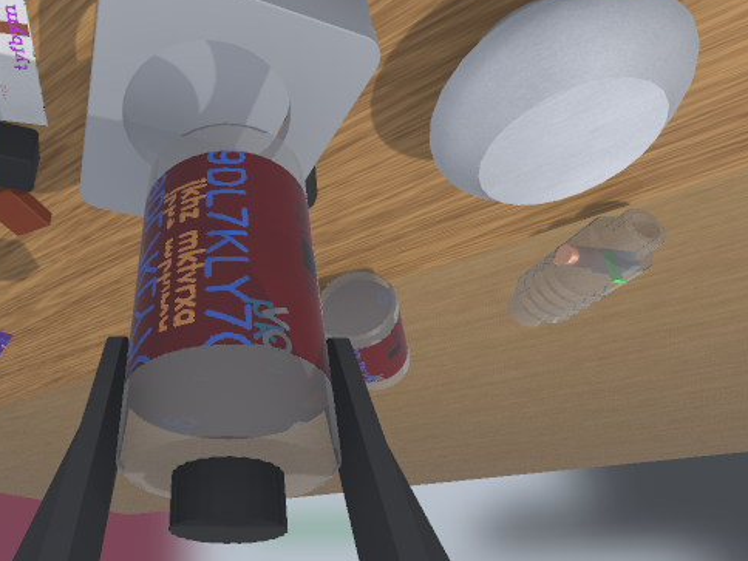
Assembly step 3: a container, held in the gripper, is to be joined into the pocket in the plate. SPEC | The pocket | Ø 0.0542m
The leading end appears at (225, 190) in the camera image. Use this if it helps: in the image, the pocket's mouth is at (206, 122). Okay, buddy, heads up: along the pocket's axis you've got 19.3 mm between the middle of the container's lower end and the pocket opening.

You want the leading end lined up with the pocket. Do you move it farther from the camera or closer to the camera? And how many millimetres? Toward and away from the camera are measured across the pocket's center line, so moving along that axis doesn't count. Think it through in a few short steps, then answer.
Leading end at (225, 190), pocket at (206, 122)
Gap along the axis ≈ 19.3 mm
Pushed straight in, it lands at (225, 147)
Its miss has a component of 24.4 px farther from the camera
Scale that way ≈ 2.47 px/mm
Offset = 24.4 / 2.47 = 9.9 mm
Final answer: Closer, 9.9 mm
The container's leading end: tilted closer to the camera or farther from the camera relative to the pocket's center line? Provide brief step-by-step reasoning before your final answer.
If it were straight, the container would be seen about 46° from end-on
It's seen about 40° from end-on
Its rear end leans 46 - 40 = 6° closer to the camera, so its leading end points farther from the camera
Final answer: Farther
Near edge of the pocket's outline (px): (205, 40)
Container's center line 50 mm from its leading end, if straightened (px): (226, 325)
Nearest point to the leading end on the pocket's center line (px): (205, 166)
